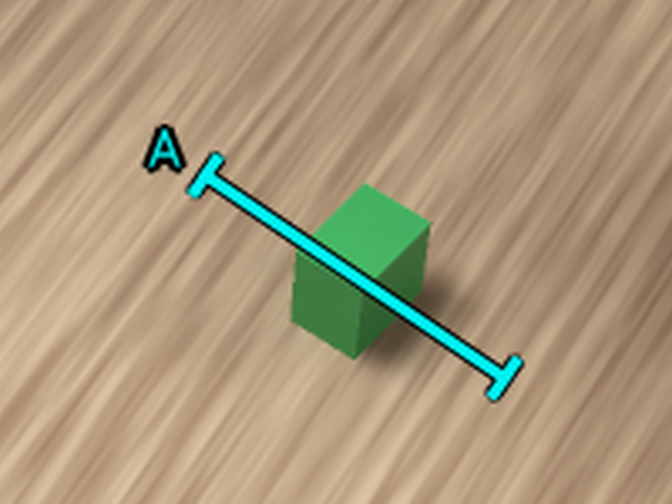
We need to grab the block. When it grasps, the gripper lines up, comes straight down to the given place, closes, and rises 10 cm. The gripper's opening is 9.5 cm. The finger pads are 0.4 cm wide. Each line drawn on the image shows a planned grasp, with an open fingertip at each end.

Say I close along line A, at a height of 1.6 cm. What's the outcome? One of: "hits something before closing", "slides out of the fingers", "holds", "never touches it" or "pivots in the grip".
holds
